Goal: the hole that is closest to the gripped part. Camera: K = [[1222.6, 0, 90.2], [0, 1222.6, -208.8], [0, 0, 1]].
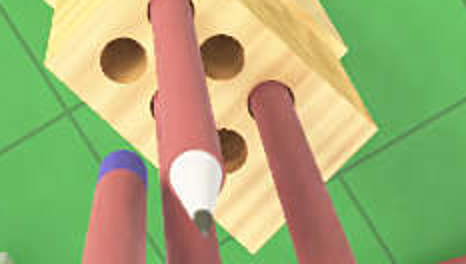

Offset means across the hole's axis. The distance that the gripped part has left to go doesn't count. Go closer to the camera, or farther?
Closer.

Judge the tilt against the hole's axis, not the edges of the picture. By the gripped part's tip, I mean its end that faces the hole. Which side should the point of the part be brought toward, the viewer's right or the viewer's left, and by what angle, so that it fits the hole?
The viewer's left, 2°

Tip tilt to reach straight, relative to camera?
10° toward the camera.

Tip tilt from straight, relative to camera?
10° away from the camera.
